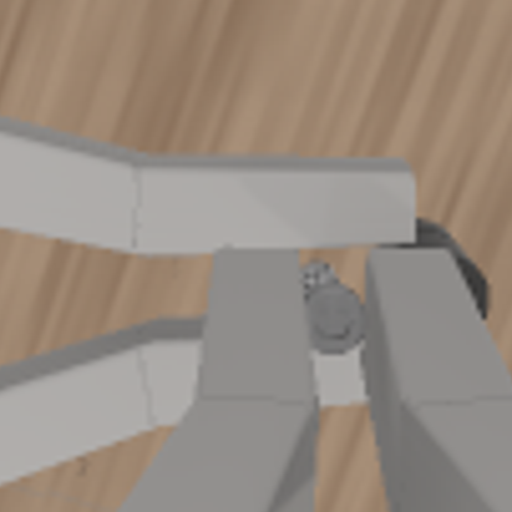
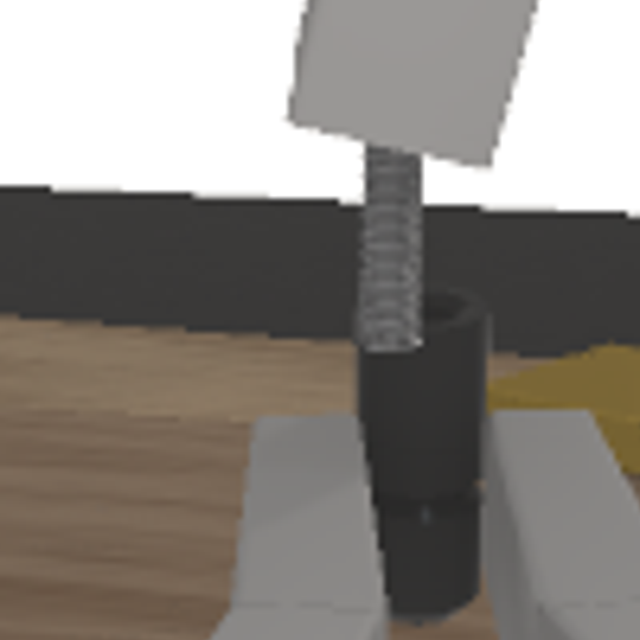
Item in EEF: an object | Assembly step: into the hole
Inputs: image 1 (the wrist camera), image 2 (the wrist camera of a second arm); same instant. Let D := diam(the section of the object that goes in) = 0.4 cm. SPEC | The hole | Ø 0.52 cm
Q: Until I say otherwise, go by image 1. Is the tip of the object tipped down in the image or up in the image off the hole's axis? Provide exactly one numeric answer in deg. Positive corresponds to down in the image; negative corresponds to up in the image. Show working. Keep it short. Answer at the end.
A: Tip at x=316, y=279
20 mm back along its center line: x=333, y=322
If it were straight, that would be at x=333, y=322
The difference has a component of 0.0 px up in the image
At about 10.86 px/mm, that's 0.0 / 10.86 = 0.0 mm
Its rear end leans asin(0.0 / 20) = 0° that way
Final answer: 0

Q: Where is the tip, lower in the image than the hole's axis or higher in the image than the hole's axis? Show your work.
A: Tip at x=316, y=279, hole at x=443, y=299
Gap along the axis ≈ 2.1 mm
Pushed straight in, it lands at x=315, y=275
Its miss has a component of 24.2 px up in the image
Scale that way ≈ 9.66 px/mm
Offset = 24.2 / 9.66 = 2.5 mm
Final answer: Higher
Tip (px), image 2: x=389, y=343
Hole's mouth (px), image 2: x=422, y=306
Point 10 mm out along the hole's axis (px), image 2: x=425, y=169
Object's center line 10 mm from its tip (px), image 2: x=391, y=196
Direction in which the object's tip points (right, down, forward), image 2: [0.02, 0.91, 0.42]
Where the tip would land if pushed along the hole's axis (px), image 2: x=389, y=373
